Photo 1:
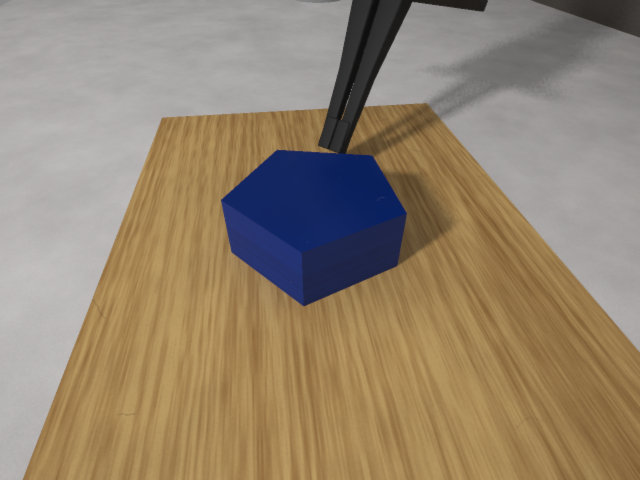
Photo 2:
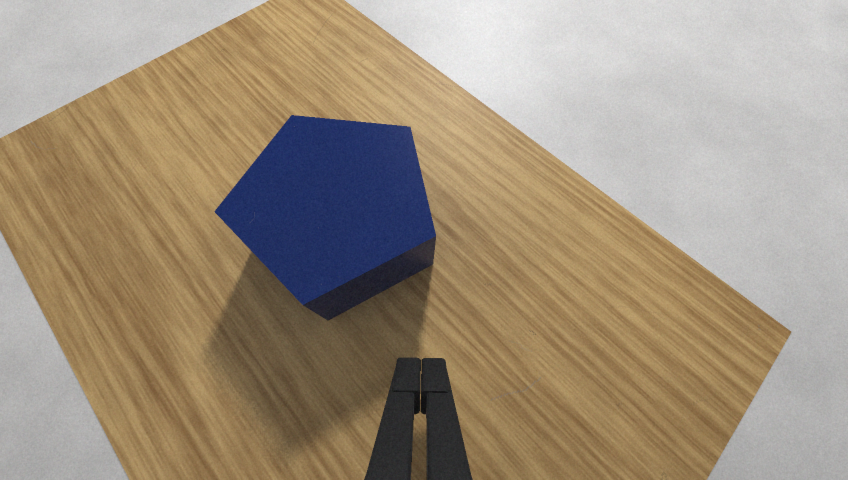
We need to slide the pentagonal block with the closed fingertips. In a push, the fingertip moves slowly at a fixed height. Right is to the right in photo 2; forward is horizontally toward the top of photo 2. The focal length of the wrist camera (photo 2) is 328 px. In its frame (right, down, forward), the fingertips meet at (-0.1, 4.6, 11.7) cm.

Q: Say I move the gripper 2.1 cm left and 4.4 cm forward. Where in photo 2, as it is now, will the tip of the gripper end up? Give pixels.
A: (369, 254)

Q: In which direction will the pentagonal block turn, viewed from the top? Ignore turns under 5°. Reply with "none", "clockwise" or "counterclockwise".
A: none
